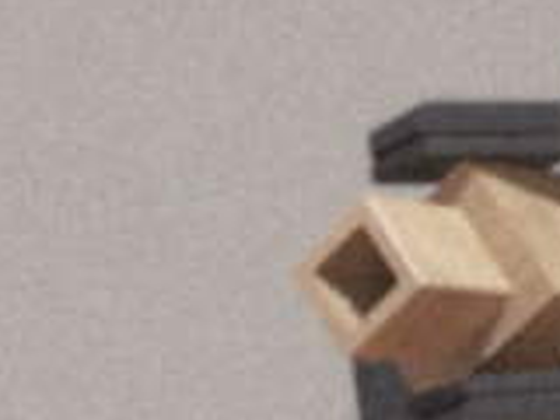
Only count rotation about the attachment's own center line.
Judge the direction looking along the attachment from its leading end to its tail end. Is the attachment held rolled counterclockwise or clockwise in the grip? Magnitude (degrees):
counterclockwise, 26°

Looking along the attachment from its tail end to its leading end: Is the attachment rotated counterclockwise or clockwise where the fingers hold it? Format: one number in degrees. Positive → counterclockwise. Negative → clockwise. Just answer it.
-26

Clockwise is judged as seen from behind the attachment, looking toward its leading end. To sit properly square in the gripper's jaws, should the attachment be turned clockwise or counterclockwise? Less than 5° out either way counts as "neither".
counterclockwise

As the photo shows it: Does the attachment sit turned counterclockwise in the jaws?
yes
